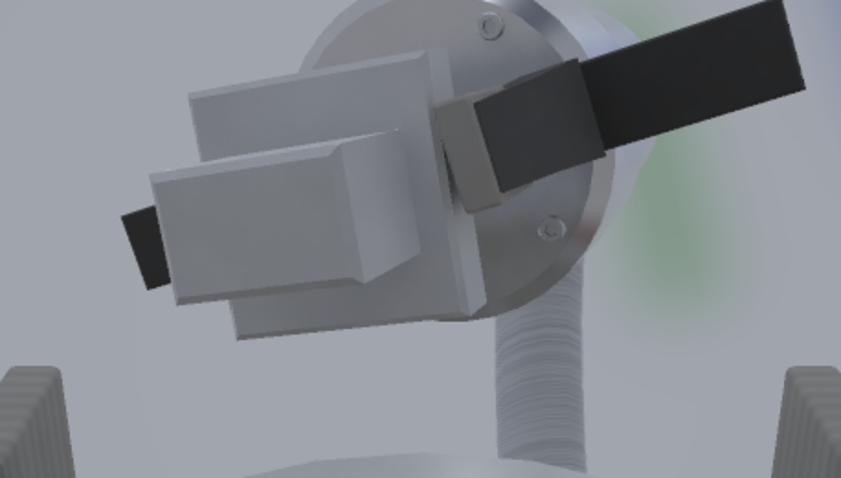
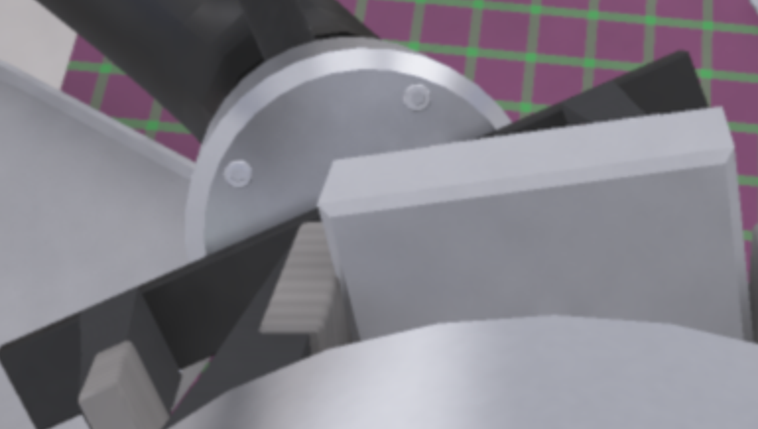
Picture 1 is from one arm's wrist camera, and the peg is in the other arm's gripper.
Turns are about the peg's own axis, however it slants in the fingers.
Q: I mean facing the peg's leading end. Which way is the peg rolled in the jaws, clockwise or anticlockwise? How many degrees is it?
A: 9° clockwise
